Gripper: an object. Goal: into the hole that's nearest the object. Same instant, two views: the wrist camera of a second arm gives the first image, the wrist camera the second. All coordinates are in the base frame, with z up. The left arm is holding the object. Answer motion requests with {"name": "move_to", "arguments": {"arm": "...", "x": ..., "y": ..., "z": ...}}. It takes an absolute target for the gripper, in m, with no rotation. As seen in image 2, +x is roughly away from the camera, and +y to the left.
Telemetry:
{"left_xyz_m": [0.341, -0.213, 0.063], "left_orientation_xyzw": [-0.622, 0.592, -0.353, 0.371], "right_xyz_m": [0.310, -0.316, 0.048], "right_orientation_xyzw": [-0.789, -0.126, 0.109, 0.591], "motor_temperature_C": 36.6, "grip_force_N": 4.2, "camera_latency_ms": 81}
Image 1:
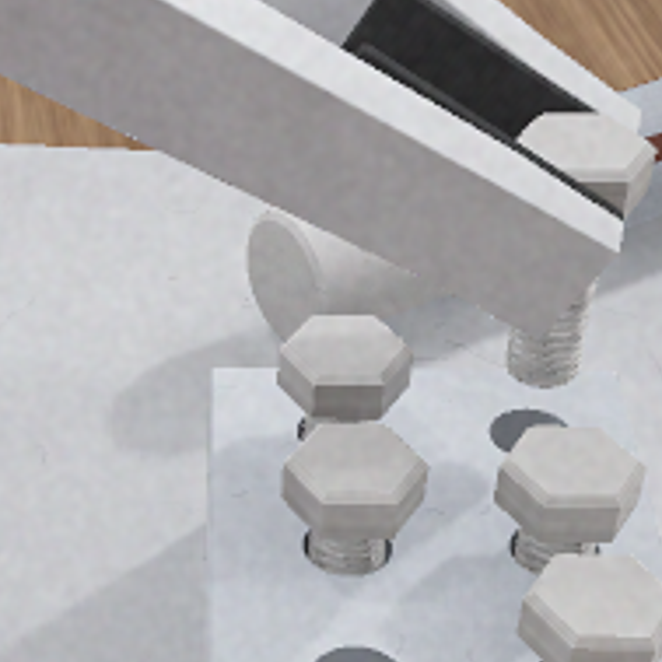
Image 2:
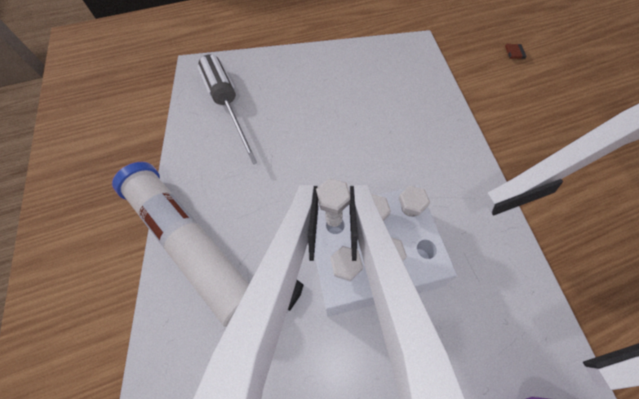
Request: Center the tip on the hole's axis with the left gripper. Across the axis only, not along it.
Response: {"name": "move_to", "arguments": {"arm": "left", "x": 0.341, "y": -0.214, "z": 0.063}}
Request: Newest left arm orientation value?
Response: [-0.622, 0.592, -0.353, 0.371]
